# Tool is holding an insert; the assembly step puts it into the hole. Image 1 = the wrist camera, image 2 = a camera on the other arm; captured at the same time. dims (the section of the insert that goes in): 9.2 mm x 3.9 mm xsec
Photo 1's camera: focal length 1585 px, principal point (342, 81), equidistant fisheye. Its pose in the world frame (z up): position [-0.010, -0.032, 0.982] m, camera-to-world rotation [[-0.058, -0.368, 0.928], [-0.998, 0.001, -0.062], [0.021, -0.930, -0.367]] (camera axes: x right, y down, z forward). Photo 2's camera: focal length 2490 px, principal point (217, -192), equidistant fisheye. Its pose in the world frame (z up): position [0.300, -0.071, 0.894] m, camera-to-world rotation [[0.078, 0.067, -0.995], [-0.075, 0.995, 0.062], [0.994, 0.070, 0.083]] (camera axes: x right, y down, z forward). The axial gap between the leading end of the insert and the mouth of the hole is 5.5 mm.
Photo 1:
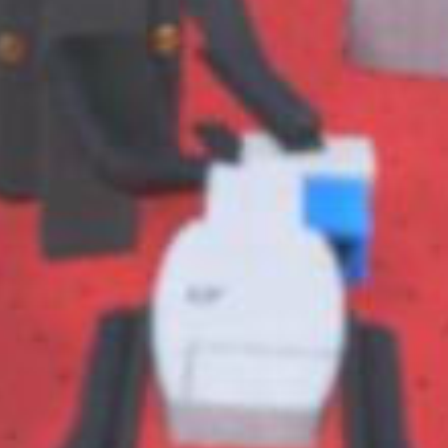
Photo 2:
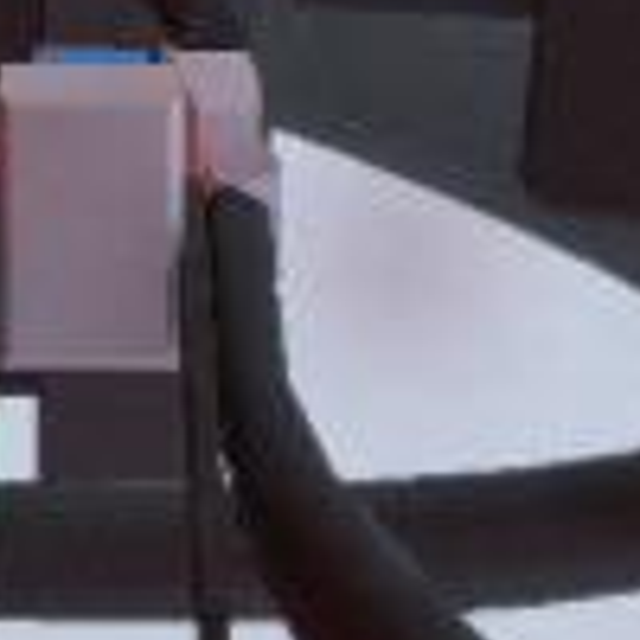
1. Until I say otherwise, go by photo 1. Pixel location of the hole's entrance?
(312, 256)

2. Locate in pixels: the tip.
(255, 183)

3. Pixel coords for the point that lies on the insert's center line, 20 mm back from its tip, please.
(250, 281)

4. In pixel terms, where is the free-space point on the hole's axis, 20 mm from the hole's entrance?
(320, 344)

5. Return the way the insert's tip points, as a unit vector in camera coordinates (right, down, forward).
[-0.03, -0.40, 0.92]

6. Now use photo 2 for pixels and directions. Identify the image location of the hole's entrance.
(89, 145)

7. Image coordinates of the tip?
(253, 233)

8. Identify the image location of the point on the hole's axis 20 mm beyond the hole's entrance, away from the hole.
(90, 89)

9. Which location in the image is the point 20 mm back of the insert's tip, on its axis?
(217, 177)

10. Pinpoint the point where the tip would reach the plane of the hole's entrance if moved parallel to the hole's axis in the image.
(258, 253)

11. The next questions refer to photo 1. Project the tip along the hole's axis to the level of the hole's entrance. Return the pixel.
(254, 163)

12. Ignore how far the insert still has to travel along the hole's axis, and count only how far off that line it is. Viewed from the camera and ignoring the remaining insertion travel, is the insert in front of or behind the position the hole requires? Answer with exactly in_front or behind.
in_front

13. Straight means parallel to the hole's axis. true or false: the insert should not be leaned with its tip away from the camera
false

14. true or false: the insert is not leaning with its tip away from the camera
true

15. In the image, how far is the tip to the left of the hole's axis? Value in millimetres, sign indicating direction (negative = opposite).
6

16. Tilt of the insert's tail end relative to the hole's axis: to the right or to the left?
Left

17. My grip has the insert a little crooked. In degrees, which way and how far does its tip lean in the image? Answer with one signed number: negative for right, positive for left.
-2°
